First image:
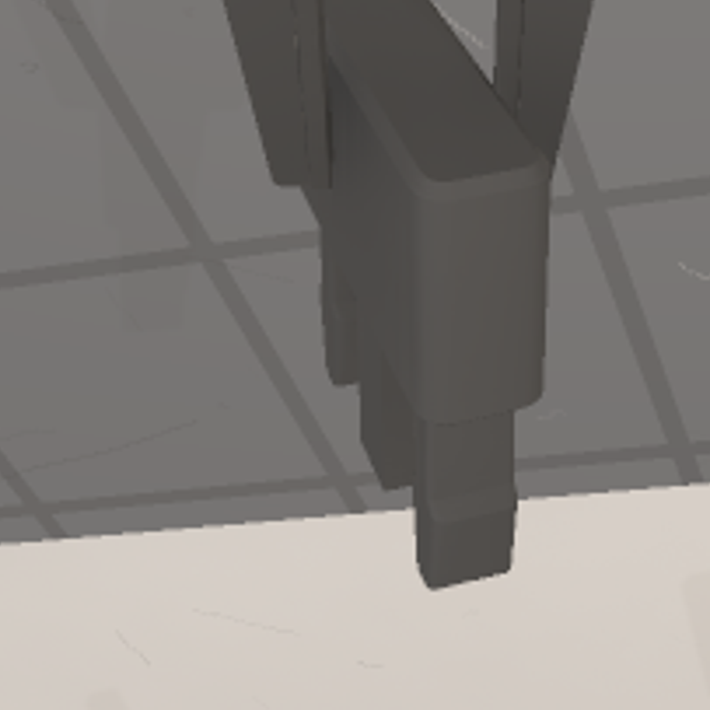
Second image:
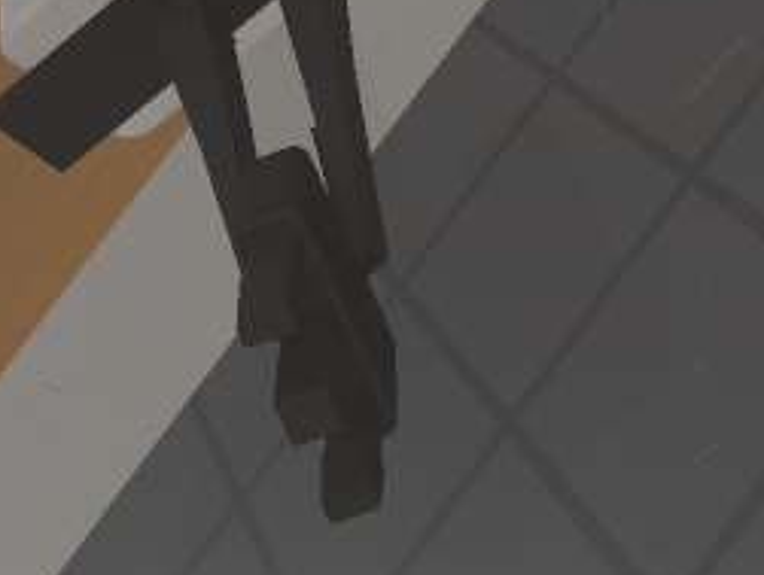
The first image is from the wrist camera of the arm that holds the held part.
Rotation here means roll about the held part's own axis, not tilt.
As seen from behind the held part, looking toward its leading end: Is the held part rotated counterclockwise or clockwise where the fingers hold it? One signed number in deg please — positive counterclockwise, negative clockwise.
19

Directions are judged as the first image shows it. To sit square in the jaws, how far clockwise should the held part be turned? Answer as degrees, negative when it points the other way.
19
